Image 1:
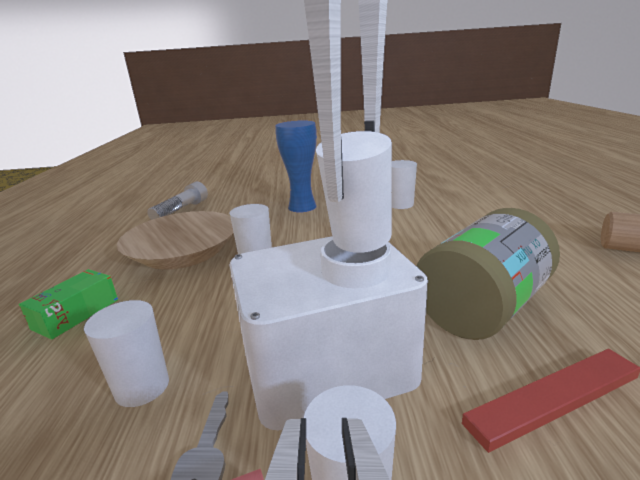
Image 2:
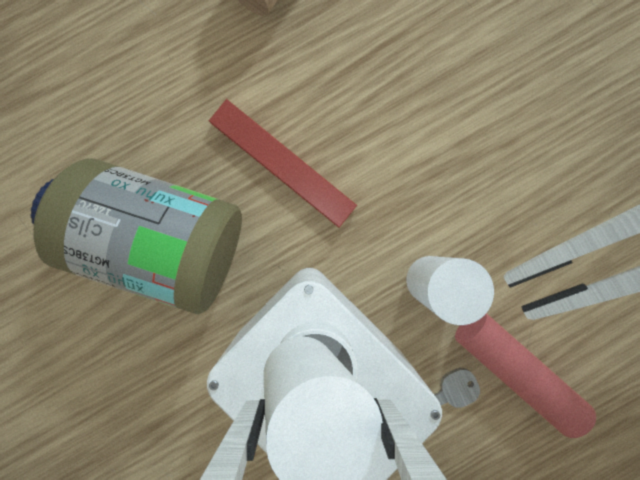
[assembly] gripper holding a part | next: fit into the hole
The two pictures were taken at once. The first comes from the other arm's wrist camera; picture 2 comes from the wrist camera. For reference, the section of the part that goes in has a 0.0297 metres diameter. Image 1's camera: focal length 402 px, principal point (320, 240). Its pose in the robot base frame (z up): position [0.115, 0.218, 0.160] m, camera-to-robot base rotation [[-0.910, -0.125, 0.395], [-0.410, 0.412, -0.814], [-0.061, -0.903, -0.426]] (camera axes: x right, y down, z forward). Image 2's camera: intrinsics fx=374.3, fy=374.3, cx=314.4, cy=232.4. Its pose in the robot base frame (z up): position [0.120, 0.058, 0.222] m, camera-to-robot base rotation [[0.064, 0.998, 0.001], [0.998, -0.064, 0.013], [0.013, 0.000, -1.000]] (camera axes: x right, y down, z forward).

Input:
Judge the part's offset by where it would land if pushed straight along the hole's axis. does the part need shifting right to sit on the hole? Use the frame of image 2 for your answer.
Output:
yes

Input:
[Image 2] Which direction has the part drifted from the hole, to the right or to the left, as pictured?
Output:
It has drifted to the left.

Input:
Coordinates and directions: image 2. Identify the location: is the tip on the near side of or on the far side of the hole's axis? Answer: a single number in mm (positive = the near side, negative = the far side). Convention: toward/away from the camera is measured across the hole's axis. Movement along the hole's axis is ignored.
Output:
+1

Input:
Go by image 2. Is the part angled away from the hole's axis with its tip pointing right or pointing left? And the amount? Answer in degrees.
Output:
Left, 10 degrees

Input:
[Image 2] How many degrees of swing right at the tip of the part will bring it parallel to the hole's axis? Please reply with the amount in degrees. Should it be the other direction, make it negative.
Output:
+10

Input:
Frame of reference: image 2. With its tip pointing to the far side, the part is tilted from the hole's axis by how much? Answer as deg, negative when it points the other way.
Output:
0
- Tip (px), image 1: (361, 235)
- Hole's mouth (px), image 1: (355, 248)
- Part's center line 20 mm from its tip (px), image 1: (358, 198)
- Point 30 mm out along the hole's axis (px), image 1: (353, 187)
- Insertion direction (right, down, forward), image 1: [0.06, 0.90, 0.43]
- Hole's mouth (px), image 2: (315, 371)
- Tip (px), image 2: (300, 373)
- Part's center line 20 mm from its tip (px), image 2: (309, 395)
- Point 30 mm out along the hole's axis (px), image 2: (316, 406)
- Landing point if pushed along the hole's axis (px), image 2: (300, 369)
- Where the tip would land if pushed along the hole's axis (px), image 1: (362, 243)

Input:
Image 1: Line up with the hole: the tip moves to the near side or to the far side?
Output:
Near side

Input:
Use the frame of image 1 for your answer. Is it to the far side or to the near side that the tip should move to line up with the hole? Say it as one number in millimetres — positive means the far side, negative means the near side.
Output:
-5
